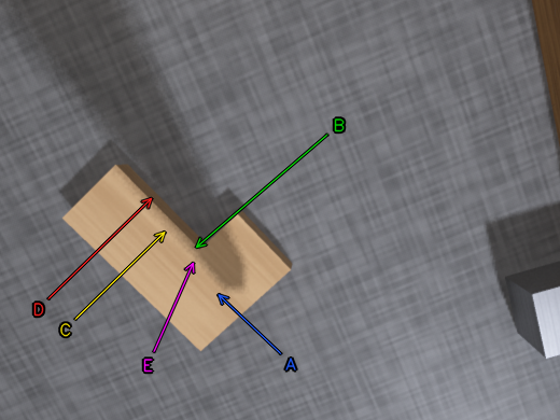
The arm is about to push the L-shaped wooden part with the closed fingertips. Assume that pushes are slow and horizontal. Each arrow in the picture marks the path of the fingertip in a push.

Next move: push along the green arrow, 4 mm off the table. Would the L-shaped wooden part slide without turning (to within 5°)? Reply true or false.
true
